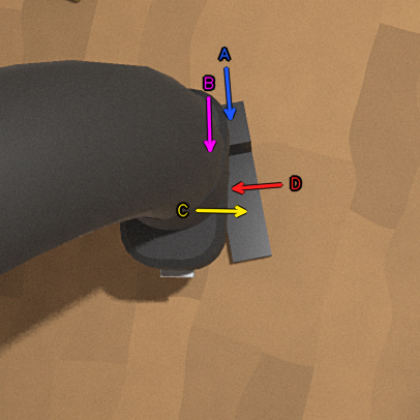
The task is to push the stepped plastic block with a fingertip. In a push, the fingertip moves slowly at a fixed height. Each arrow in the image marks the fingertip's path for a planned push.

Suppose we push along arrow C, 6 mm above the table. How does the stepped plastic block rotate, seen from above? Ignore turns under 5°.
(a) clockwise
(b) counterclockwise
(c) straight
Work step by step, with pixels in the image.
The push goes from [197, 210] to [244, 211].
In the image, it goes mostly right.
The center of mass is at [235, 166].
The push's line passes below the center of mass.
Pushing right, below the center of mass, turns it counterclockwise.
Answer: b
